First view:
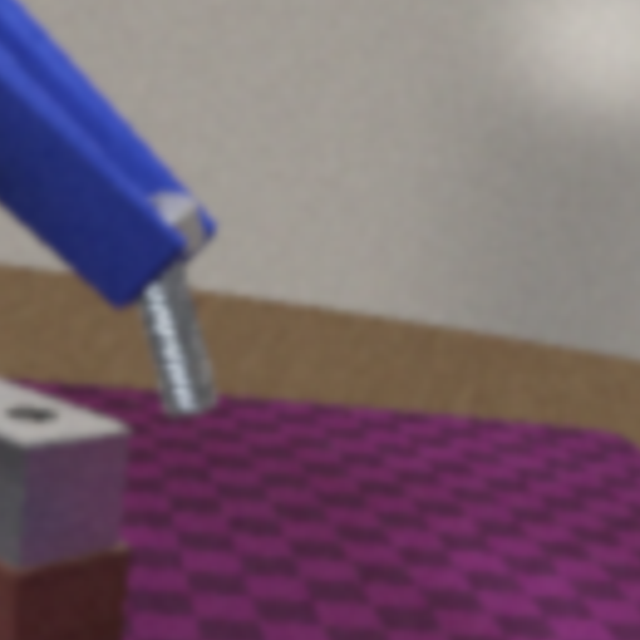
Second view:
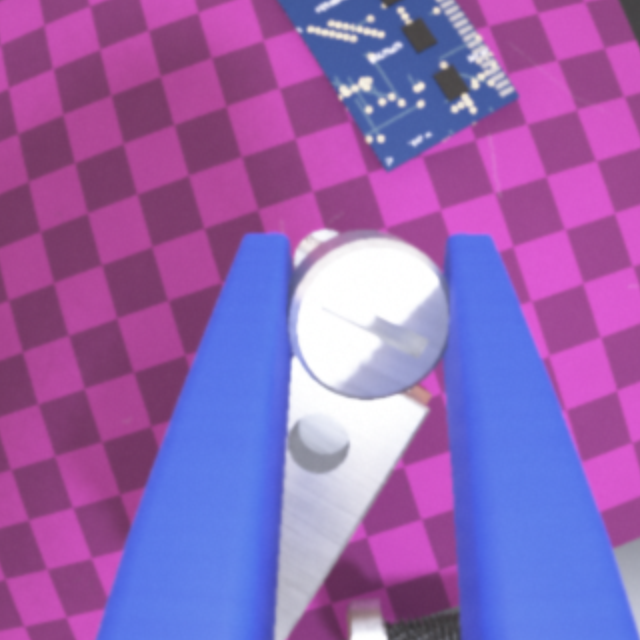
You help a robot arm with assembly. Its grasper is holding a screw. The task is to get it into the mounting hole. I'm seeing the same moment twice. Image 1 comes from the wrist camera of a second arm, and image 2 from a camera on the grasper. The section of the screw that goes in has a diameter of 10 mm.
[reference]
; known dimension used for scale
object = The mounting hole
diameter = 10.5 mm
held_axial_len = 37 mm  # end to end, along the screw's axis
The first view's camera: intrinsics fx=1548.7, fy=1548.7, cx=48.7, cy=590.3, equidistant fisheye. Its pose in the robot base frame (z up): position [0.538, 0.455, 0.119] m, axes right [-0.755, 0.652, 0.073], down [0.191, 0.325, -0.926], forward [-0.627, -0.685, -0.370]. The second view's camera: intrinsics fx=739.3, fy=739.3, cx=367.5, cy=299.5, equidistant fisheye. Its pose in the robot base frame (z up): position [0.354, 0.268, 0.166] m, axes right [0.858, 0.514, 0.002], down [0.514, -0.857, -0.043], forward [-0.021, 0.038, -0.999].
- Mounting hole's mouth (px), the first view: (32, 414)
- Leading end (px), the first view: (191, 405)
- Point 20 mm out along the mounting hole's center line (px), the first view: (39, 308)
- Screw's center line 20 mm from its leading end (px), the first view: (164, 301)
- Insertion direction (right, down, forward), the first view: [-0.07, 0.93, 0.37]
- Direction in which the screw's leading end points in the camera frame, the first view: [0.27, 0.85, 0.45]
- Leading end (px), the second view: (324, 260)
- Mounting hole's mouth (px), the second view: (318, 443)
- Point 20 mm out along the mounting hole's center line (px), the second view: (309, 464)
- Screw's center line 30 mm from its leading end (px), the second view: (363, 309)
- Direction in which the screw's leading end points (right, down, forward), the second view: [-0.21, -0.25, 0.95]
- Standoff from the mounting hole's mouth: 7 mm
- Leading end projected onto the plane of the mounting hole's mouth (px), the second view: (326, 264)
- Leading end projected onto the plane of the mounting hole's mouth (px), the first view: (188, 441)
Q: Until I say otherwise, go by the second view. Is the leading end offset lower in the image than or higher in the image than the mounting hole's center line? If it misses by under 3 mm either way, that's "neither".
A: Higher
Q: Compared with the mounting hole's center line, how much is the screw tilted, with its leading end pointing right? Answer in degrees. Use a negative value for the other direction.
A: -12
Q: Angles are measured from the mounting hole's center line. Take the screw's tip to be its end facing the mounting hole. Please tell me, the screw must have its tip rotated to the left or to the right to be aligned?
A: To the right.
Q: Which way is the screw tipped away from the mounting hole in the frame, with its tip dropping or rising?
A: rising
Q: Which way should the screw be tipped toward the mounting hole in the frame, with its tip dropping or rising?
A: dropping
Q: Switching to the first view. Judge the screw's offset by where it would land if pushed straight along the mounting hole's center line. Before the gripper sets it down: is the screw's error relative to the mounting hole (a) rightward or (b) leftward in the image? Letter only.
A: a
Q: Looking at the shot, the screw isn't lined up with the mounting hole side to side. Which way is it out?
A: Right
